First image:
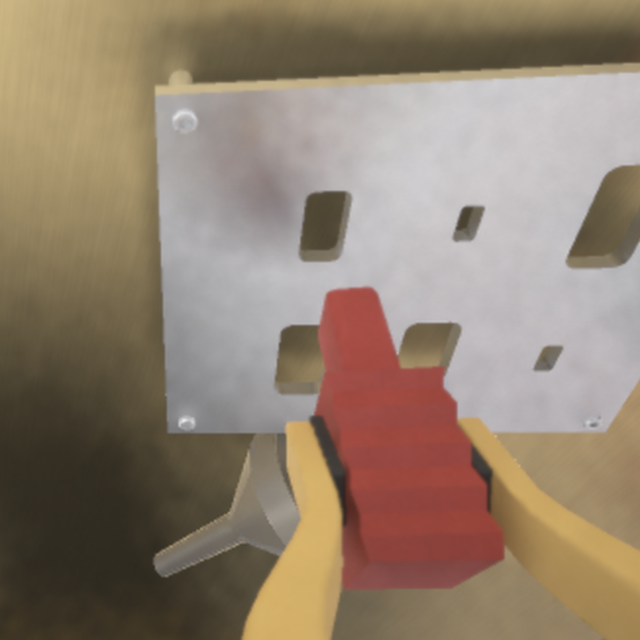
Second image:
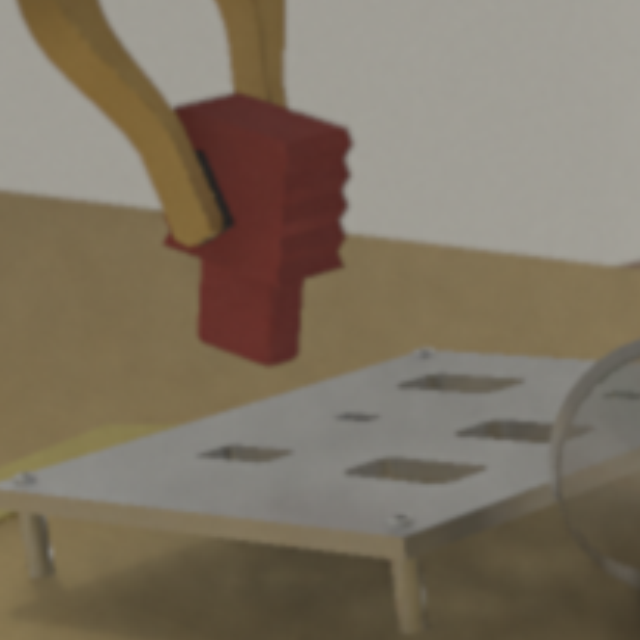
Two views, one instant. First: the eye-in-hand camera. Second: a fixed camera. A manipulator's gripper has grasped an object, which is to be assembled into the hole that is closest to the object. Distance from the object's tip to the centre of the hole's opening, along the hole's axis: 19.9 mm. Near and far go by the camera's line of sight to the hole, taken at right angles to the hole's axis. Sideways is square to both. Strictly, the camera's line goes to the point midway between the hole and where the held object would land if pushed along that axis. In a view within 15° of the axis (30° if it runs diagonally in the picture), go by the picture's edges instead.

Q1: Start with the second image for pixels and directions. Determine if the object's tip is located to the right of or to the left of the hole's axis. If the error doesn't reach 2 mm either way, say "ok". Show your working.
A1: Tip at (247, 348), hole at (246, 453)
Gap along the axis ≈ 19.9 mm
Pushed straight in, it lands at (262, 455)
Its miss has a component of 16.3 px to the right
Scale that way ≈ 5.47 px/mm
Offset = 16.3 / 5.47 = 3.0 mm
So: Right
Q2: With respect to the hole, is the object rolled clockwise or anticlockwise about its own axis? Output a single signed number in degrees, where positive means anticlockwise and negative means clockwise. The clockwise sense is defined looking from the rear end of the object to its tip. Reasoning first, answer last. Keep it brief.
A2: Across its tip, its midline runs from (210, 334) to (285, 362)
Matched to the hole, that would run from (213, 334) to (282, 363)
So it's rolled about 4° anticlockwise
So: 4
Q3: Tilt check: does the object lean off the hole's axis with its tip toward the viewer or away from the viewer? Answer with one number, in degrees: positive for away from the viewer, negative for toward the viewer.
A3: 11
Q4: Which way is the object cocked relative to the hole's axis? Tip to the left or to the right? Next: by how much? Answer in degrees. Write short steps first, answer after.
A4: Tip at (247, 348)
30 mm back along its center line: (257, 188)
If it were straight, that would be at (224, 182)
The difference has a component of 31.7 px to the right
At about 5.66 px/mm, that's 31.7 / 5.66 = 5.6 mm
Its rear end leans asin(5.6 / 30) = 11° that way, so its tip points to the left
So: Left, 11 deg
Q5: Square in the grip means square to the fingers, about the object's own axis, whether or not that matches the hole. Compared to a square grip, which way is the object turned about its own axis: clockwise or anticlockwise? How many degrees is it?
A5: Anticlockwise, 2 deg
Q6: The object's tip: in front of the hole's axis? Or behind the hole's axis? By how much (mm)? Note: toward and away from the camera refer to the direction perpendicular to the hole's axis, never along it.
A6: In front, 3.6 mm
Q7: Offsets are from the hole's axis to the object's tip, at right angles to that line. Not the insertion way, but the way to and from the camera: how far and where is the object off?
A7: 3.6 mm too close to the camera
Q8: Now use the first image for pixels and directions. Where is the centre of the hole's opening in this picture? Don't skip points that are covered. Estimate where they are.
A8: (324, 228)
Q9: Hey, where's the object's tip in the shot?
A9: (345, 312)
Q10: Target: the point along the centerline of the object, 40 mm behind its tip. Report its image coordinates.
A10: (408, 552)
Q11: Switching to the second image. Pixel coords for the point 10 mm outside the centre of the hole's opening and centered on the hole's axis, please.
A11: (238, 400)
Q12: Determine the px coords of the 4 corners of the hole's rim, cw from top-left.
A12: (192, 456), (229, 444), (300, 451), (263, 463)
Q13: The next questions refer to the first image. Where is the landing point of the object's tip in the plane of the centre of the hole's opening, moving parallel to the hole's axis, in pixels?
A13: (321, 244)
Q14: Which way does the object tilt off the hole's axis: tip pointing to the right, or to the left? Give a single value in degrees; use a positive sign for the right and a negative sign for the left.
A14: 5
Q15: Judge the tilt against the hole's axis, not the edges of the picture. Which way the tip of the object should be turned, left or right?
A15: It should be turned to the left.
